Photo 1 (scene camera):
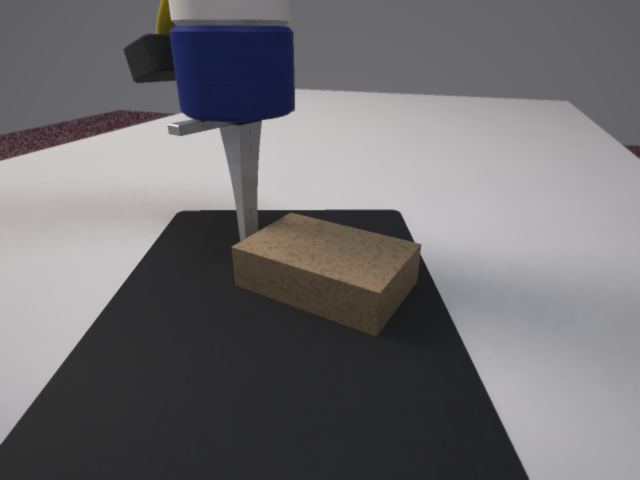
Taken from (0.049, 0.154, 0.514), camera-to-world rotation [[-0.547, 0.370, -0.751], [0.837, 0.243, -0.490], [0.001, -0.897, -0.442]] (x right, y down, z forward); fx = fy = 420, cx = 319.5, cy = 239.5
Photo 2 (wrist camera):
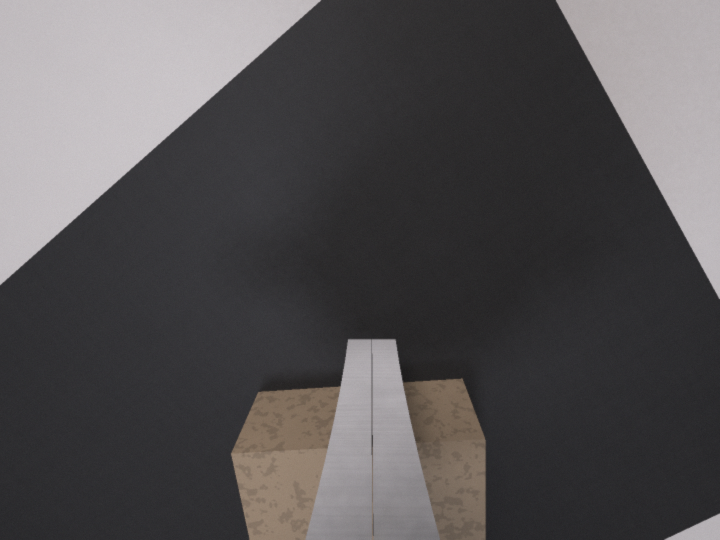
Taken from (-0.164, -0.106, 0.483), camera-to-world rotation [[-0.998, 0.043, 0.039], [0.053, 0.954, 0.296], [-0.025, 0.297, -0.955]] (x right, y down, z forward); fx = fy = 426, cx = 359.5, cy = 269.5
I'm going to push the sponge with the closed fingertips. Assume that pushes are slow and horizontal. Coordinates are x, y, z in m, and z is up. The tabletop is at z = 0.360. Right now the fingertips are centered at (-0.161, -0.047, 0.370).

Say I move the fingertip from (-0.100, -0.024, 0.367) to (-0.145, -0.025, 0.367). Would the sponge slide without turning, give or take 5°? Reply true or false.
false
